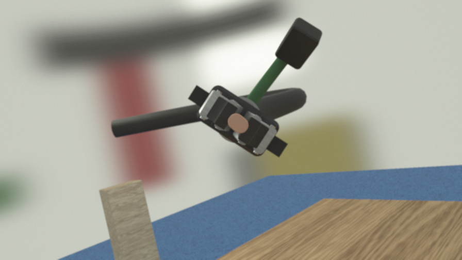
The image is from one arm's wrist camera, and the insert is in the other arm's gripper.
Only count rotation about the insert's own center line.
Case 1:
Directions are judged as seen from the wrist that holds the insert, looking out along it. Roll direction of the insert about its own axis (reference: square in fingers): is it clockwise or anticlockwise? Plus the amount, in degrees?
Anticlockwise, 7 degrees
